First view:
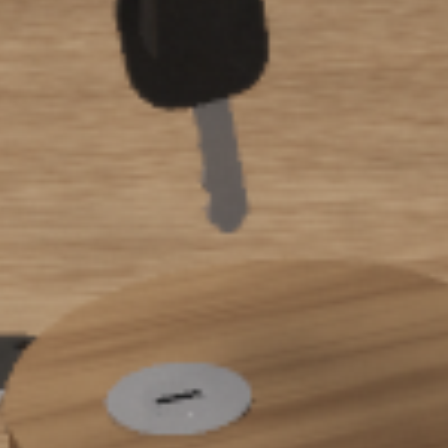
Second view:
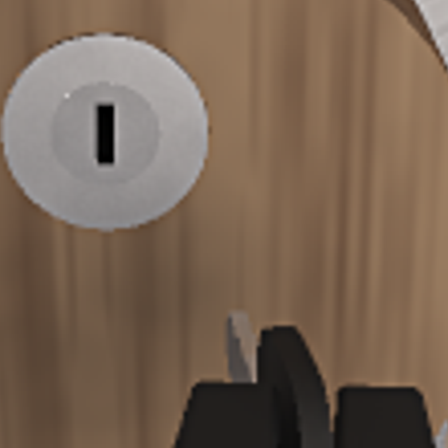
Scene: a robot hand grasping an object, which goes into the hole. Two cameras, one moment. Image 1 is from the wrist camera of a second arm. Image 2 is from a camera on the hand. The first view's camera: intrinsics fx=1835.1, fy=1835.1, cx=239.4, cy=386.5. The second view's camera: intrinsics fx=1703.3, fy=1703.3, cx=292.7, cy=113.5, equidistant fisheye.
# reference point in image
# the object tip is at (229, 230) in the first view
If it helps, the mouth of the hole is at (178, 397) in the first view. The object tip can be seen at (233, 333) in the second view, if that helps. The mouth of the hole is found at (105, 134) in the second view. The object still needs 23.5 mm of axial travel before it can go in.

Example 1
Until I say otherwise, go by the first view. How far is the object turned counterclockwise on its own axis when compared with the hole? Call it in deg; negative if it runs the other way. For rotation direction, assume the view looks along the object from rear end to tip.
0

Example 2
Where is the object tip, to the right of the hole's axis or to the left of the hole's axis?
Right

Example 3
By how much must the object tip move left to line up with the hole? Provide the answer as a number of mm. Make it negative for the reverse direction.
11.2

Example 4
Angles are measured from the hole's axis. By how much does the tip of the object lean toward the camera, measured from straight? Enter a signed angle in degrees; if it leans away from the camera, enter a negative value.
5°

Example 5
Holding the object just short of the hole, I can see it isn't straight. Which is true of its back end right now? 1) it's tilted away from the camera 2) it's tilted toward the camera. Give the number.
1

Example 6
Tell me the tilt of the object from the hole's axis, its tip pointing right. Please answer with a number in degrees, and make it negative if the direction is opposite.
7

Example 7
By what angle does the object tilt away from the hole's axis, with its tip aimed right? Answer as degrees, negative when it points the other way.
7

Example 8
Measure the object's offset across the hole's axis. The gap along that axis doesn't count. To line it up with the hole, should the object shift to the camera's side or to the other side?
the camera's side
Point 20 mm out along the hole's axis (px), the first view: (172, 300)
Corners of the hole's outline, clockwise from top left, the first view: (154, 399), (198, 389), (203, 395), (158, 405)
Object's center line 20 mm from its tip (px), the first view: (211, 128)
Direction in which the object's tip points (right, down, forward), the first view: [0.17, 0.90, 0.41]
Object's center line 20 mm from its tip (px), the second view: (261, 399)
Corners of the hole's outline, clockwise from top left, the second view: (95, 102), (113, 102), (114, 165), (96, 165)
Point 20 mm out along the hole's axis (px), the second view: (97, 192)
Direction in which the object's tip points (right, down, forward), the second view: [-0.18, -0.24, 0.95]
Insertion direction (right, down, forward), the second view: [-0.06, -0.33, 0.94]
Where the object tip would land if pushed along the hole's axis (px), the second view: (228, 252)
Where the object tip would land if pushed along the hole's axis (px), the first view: (235, 341)

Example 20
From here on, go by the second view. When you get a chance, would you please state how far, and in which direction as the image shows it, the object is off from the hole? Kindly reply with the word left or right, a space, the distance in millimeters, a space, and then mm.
right 16.6 mm
